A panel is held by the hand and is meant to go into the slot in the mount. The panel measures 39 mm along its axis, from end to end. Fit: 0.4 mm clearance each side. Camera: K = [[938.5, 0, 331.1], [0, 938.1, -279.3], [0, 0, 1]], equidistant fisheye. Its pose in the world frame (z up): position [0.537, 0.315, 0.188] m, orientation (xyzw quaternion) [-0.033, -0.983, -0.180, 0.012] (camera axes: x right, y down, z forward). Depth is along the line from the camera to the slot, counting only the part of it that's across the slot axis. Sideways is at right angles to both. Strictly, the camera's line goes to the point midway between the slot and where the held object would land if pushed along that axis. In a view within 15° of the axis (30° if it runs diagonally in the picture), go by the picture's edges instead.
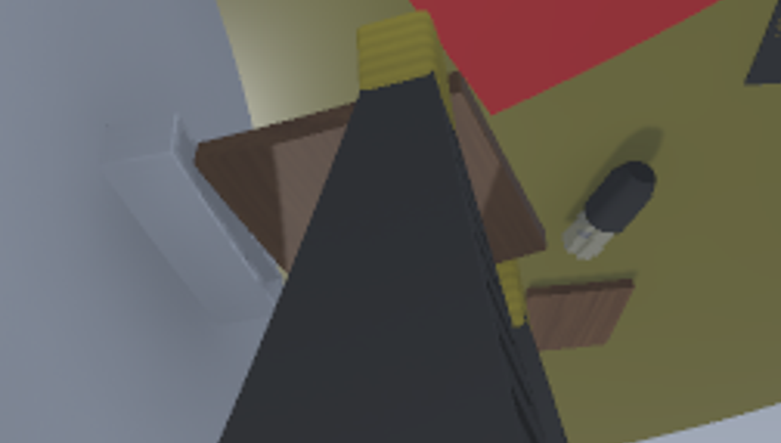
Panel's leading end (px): (258,231)
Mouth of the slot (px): (233,222)
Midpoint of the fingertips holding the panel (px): (446,158)
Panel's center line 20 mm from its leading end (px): (381,203)
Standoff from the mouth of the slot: 4 mm
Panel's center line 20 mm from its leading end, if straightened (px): (385,203)
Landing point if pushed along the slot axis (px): (237,235)

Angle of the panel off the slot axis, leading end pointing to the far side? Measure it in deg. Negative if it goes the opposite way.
7.6

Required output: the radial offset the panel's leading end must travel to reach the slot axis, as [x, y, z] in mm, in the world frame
[0.4, -1.6, -1.5]

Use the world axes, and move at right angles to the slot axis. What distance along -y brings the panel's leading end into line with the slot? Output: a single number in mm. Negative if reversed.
2

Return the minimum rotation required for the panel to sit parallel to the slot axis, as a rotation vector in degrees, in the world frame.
[1, -5, -6]

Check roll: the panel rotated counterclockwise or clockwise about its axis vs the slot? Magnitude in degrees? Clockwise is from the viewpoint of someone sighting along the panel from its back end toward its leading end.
0.0 deg

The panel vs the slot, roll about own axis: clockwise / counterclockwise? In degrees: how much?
0.0 deg

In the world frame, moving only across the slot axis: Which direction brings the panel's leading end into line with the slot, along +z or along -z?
-z
